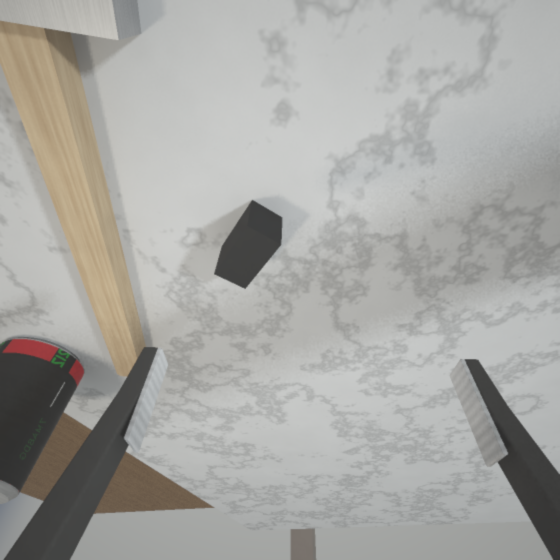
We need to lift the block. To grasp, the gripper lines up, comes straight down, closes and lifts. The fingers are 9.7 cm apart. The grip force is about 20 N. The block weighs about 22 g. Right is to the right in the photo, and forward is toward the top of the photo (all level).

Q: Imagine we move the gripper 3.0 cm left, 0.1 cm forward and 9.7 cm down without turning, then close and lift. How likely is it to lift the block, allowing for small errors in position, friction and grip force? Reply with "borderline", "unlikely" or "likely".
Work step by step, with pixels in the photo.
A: Open fingertips: (163, 209) and (335, 214)
Their height above the table: 1.3 cm
Way in: clear.
The fingers overlap it by 1.6 cm from their tips.
They meet a corner or a slope.
That's too steep for friction to hold.
Answer: unlikely
